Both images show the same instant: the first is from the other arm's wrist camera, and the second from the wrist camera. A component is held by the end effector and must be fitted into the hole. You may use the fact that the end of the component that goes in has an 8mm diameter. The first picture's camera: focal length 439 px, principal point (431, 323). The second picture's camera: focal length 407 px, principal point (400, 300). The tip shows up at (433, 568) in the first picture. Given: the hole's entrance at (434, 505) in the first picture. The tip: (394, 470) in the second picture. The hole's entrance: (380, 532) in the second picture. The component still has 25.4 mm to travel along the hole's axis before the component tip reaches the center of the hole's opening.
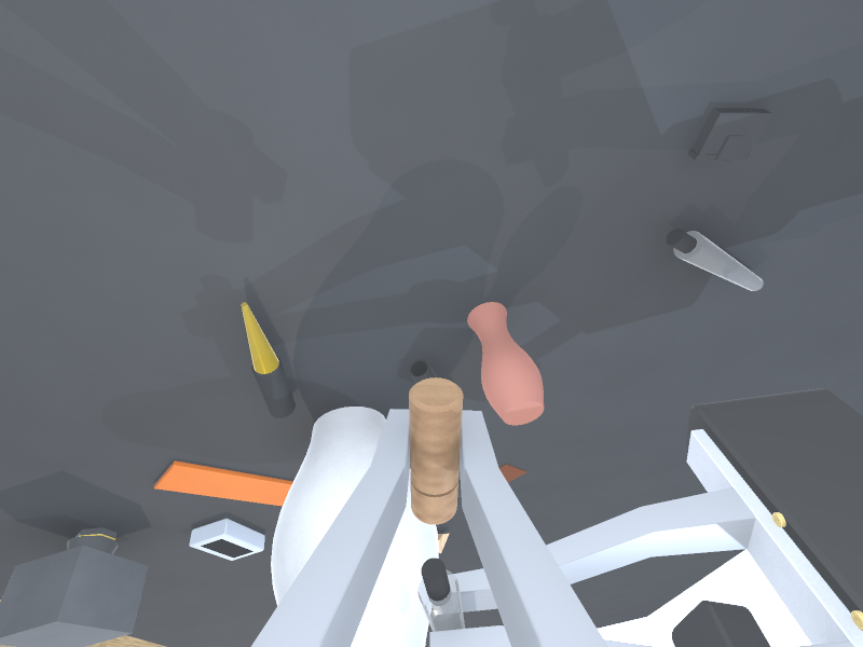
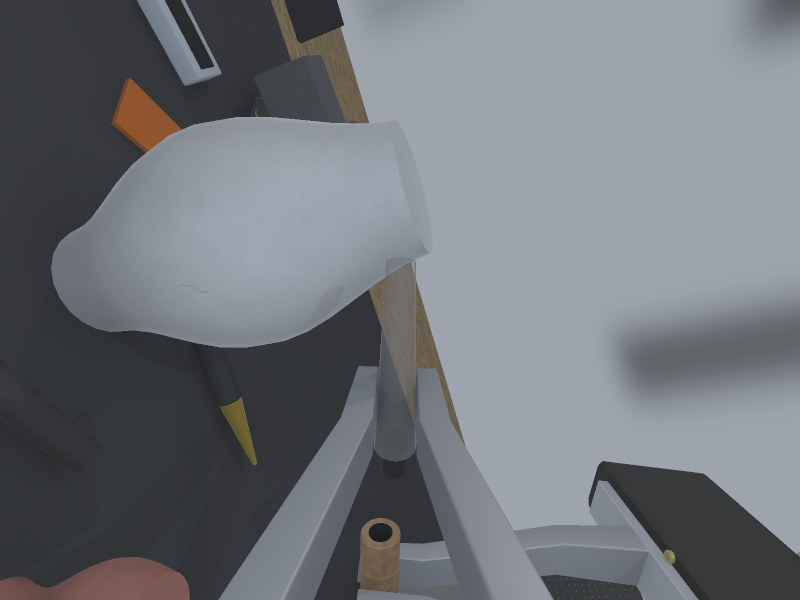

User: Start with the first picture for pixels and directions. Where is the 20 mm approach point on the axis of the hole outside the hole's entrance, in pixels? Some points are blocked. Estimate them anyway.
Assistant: (433, 546)
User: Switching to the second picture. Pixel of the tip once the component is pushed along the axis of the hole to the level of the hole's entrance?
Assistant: (392, 532)
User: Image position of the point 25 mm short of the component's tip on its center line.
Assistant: (396, 411)
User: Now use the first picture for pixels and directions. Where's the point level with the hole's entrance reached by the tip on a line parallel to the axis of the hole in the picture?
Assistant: (433, 517)
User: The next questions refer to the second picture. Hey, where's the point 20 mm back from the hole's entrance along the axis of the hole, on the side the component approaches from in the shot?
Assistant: (381, 483)
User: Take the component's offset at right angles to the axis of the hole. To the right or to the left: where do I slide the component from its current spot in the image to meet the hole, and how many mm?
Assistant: To the left, 4.2 mm
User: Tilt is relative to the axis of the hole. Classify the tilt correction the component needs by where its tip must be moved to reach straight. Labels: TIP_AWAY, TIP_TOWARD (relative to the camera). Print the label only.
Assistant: TIP_TOWARD
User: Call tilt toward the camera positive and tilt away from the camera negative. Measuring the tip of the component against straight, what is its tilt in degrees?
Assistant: -10°
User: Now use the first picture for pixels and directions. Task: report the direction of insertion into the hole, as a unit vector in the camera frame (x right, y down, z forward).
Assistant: [0.01, -0.88, -0.48]
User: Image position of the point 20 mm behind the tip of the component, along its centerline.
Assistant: (442, 603)
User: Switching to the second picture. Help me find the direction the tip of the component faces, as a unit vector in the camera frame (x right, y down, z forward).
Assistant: [-0.03, 0.92, 0.40]
